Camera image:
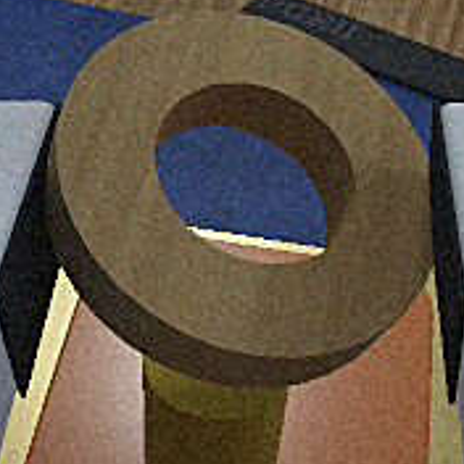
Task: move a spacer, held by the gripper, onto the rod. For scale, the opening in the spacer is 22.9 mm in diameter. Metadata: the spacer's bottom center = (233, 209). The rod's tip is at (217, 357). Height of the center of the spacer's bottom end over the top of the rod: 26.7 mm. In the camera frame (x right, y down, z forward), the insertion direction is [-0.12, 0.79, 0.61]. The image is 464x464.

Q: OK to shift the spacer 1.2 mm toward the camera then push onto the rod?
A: No. Tilt the spacer's top 15 degrees left and 12 degrees away from the camera, pivoting on its bottom. Then make that move, and slide it straight on.

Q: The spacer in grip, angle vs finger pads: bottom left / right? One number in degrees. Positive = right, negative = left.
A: -22
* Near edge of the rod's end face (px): (213, 419)
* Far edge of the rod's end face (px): (222, 300)
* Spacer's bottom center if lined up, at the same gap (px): (229, 216)
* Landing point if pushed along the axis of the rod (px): (221, 350)
